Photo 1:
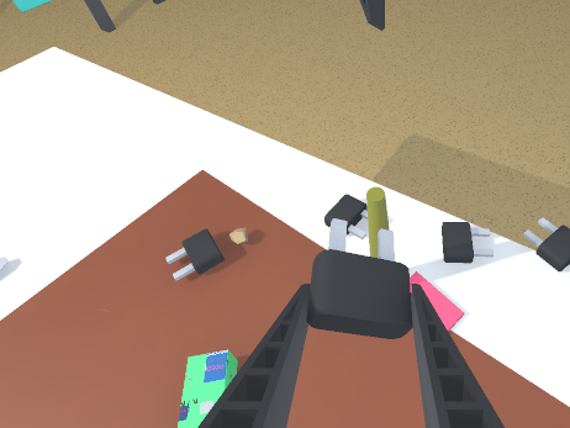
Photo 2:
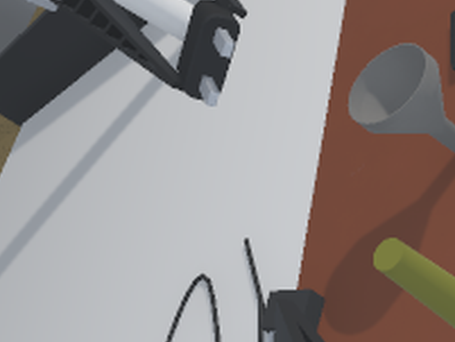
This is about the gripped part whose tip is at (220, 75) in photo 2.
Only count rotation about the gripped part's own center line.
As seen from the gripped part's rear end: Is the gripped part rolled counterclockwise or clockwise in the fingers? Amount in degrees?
22 degrees clockwise
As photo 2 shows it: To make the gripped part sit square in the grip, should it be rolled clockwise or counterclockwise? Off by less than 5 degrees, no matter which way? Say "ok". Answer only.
Clockwise
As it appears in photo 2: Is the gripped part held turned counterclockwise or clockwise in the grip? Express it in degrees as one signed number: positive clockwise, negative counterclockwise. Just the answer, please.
-22
